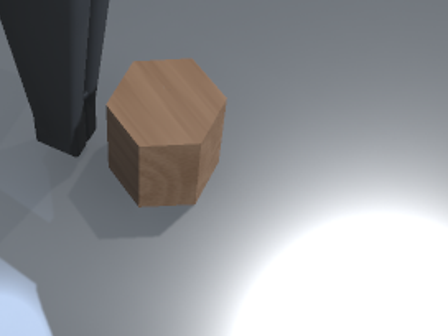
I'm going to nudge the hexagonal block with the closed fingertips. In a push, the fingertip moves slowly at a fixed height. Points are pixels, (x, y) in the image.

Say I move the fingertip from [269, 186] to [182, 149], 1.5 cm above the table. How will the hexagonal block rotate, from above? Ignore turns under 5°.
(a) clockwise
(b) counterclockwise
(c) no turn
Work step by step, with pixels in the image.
In the image, it goes mostly left.
The center of mass is at [164, 134]. Projected to the push's height, it's at [164, 141].
The push's line passes through the center of mass.
Pushing left, through the center of mass, slides it with almost no turn.
Answer: c
